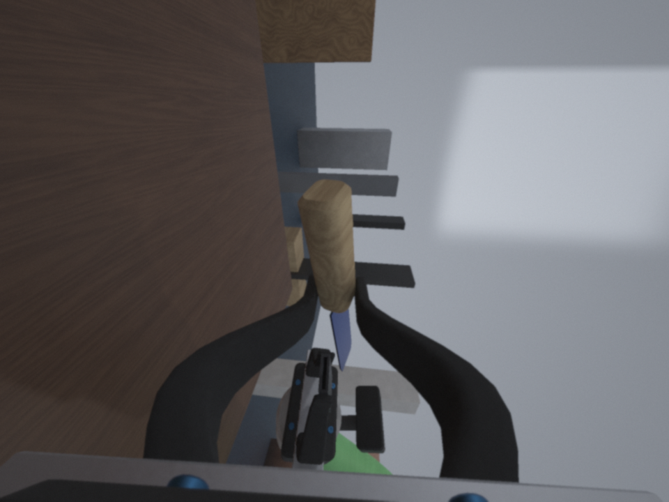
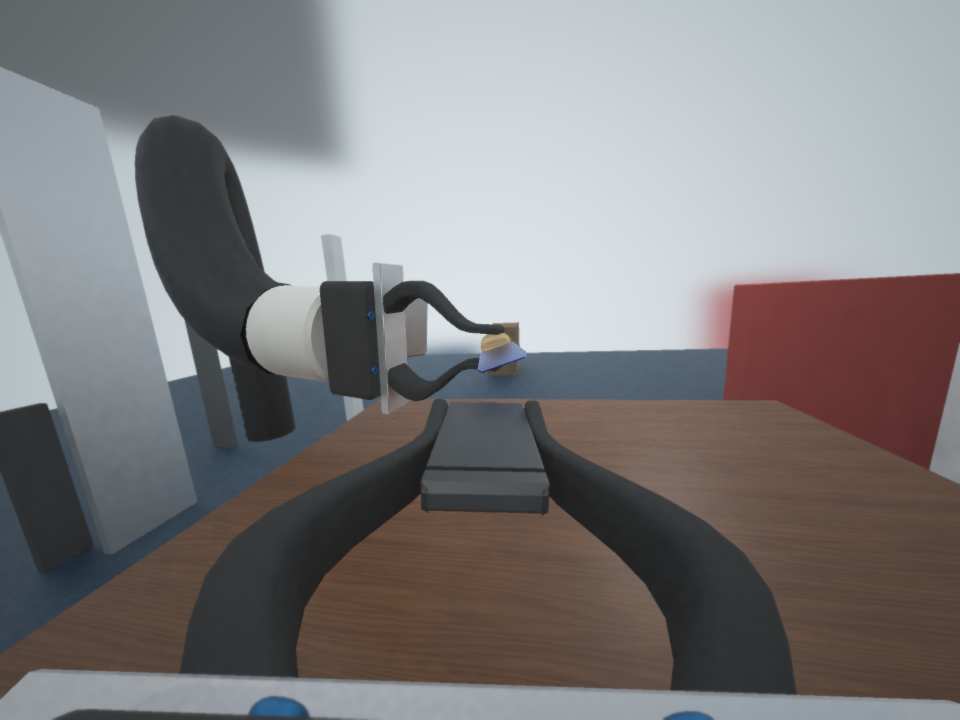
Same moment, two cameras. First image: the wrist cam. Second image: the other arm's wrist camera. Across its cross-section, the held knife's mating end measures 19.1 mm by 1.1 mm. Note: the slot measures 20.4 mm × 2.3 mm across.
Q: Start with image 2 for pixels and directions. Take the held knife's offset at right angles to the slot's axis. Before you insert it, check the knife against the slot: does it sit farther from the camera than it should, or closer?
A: Closer
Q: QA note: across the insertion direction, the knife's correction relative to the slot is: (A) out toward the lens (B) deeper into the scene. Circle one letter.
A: B
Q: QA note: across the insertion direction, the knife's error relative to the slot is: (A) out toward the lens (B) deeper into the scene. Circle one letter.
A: A
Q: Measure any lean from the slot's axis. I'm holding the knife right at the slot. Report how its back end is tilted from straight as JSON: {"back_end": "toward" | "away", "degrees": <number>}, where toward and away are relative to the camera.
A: {"back_end": "away", "degrees": 4}
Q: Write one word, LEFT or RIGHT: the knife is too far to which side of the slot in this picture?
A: RIGHT
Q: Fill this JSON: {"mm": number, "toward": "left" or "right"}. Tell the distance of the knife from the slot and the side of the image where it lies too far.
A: {"mm": 7.4, "toward": "right"}
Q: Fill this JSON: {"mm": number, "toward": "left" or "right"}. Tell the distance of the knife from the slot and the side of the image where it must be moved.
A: {"mm": 7.4, "toward": "left"}
